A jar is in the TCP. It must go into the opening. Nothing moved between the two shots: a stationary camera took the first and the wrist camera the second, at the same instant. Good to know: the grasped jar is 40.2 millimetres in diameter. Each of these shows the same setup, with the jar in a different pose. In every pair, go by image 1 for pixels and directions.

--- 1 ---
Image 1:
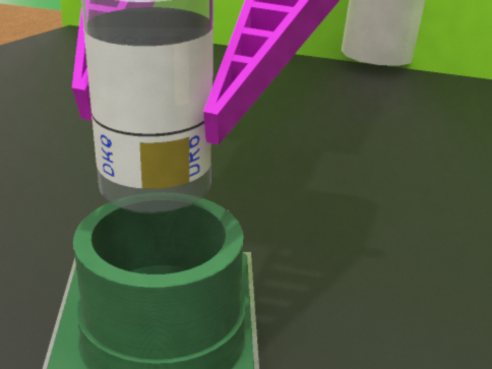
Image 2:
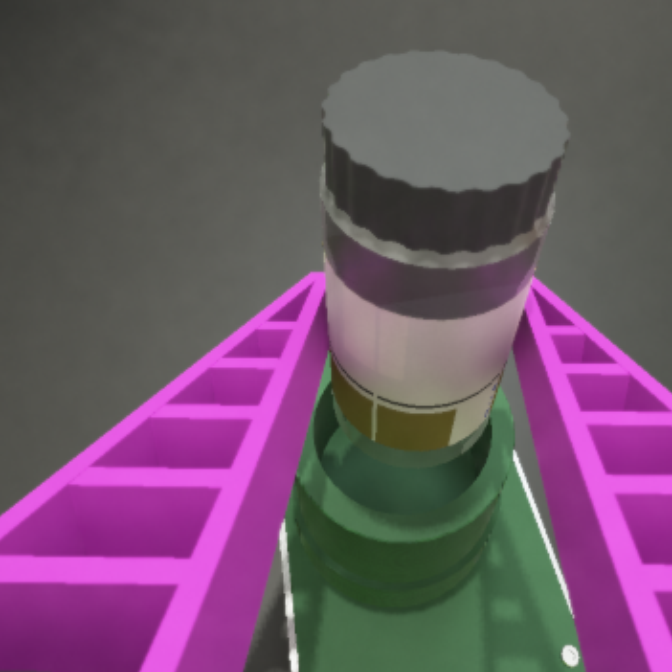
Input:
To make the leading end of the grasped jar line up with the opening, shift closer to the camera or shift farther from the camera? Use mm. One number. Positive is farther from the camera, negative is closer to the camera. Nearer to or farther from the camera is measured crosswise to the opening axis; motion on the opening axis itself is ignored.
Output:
-2

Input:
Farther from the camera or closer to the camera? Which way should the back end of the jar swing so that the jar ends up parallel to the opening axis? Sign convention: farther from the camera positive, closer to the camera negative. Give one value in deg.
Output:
0

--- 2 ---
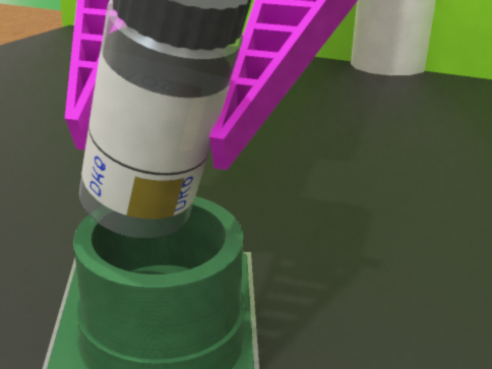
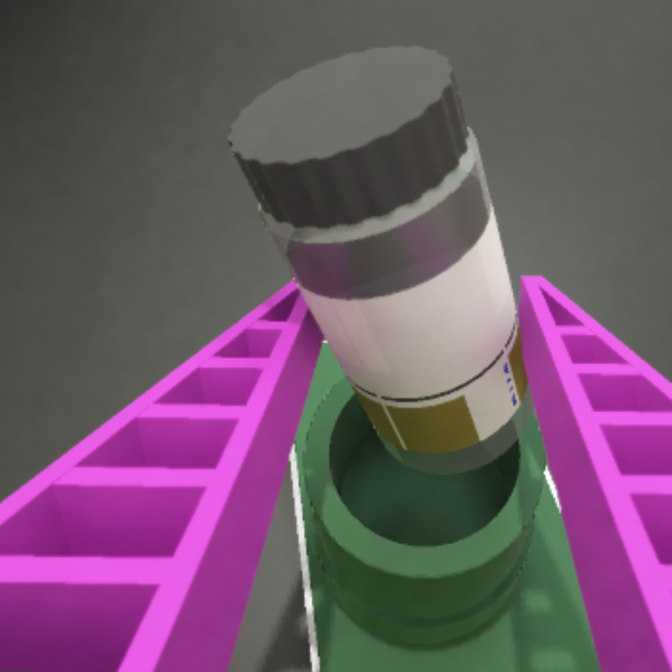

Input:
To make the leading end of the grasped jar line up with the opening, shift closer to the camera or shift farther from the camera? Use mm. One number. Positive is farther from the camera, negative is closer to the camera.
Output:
1

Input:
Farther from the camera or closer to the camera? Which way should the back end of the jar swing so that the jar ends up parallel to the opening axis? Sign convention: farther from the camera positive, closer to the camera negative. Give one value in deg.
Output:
11

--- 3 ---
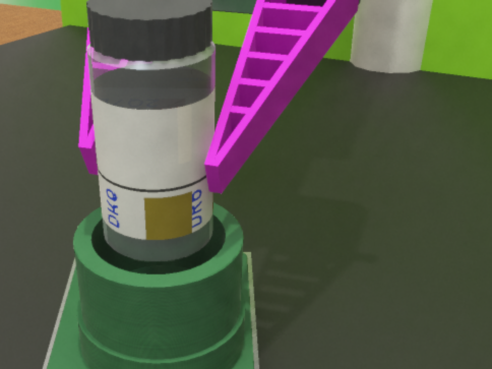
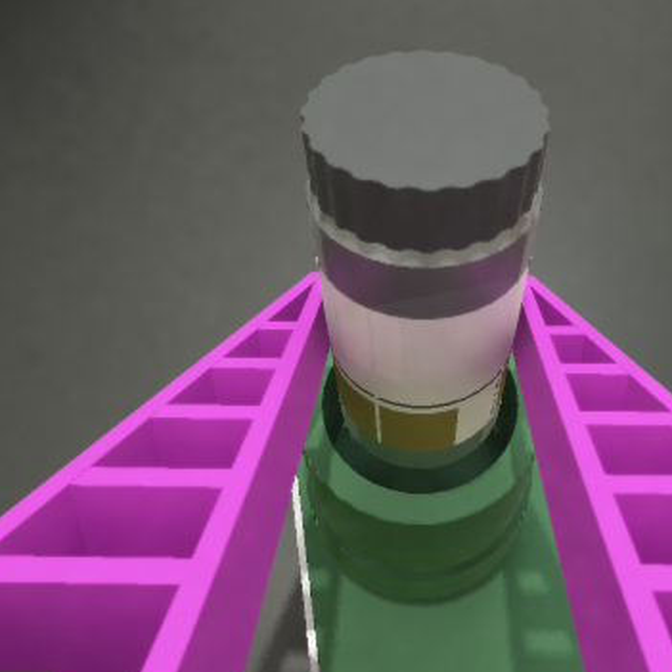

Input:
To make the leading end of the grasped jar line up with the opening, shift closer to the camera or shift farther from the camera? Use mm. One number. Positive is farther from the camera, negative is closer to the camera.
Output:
0

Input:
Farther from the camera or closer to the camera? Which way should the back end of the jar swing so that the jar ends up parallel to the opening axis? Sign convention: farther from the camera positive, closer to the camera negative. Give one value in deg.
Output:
0

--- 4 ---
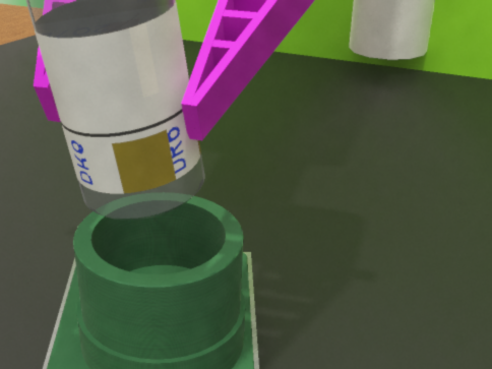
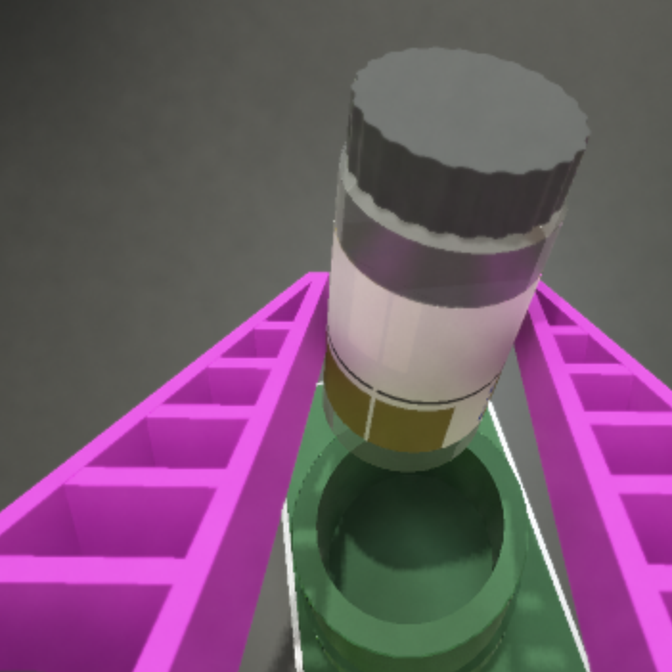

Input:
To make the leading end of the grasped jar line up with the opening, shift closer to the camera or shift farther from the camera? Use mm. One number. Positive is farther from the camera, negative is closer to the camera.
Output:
17

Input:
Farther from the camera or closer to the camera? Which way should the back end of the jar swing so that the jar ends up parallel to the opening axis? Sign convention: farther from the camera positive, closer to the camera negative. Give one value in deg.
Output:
0

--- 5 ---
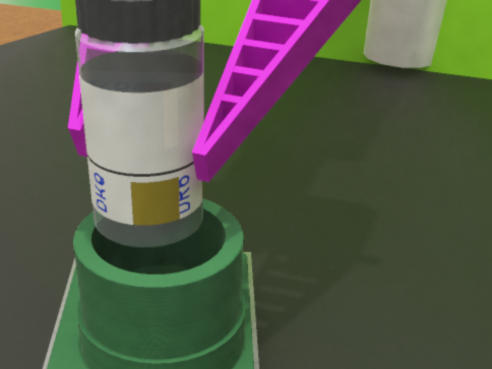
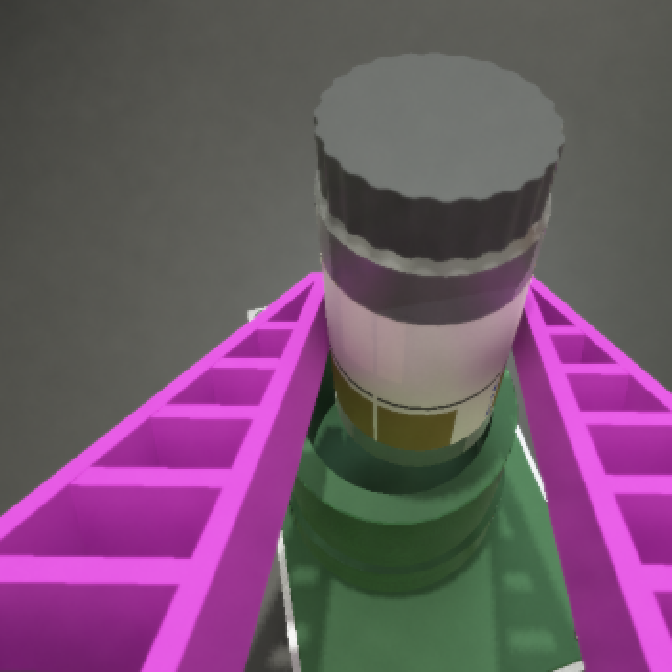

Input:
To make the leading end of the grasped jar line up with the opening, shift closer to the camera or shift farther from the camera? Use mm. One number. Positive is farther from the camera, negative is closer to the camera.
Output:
-2

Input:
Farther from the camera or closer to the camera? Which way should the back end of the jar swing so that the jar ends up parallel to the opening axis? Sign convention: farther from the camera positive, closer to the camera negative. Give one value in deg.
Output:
0
